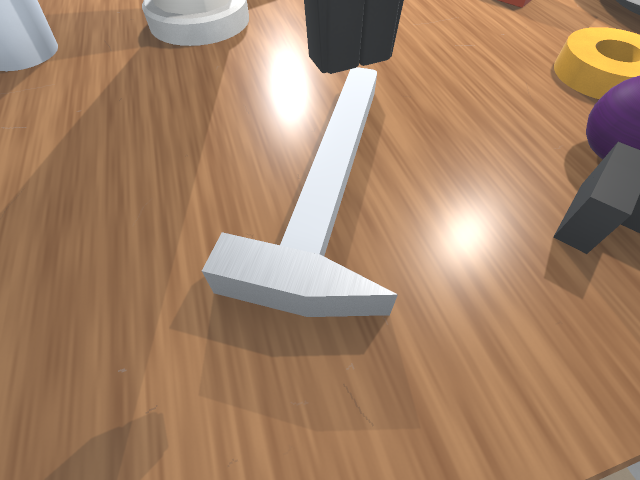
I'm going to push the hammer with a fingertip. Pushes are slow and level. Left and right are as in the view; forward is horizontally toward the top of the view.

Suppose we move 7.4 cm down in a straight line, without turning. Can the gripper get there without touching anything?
Yes.
